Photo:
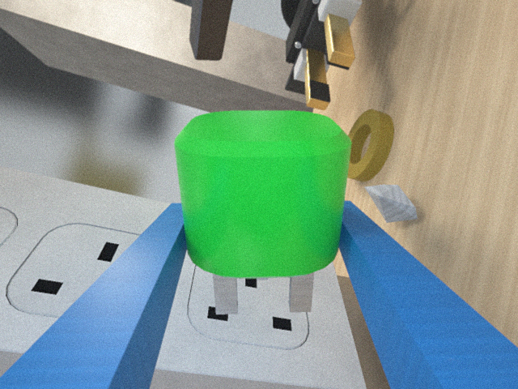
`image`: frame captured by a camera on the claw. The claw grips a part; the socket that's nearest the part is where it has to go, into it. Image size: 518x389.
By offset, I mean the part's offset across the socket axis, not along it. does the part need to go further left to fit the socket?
yes

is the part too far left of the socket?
no

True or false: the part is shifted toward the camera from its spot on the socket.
True

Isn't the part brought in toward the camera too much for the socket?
Yes

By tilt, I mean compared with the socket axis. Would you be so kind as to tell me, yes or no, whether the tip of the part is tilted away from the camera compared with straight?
No

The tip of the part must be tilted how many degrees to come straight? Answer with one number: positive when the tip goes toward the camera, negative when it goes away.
-4°

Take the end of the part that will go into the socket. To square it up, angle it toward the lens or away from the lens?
Away from the lens

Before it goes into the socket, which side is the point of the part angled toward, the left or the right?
It's angled toward the right.
